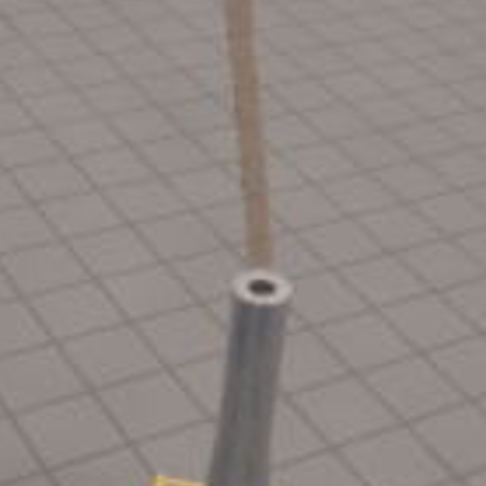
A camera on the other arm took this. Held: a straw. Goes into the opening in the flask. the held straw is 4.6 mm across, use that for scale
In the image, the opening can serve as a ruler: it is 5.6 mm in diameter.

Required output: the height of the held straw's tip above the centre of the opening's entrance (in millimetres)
6.6 mm
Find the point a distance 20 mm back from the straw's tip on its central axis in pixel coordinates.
(253, 167)
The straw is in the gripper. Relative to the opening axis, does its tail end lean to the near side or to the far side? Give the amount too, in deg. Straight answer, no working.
Far side, 3°
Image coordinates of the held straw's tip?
(261, 262)
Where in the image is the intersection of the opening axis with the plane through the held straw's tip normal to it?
(265, 259)
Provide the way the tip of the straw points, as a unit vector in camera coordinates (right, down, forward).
[0.08, 0.87, 0.48]
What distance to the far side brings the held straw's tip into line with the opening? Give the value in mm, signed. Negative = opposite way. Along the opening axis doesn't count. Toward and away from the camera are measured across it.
1.2
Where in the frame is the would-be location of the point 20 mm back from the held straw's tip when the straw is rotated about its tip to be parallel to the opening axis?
(272, 171)
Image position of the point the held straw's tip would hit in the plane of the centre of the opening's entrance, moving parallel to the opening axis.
(258, 290)
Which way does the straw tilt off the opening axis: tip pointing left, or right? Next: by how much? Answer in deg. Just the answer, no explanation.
Right, 11°
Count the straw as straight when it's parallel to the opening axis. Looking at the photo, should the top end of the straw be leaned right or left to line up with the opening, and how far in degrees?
Right, 11°
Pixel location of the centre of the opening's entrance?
(262, 287)
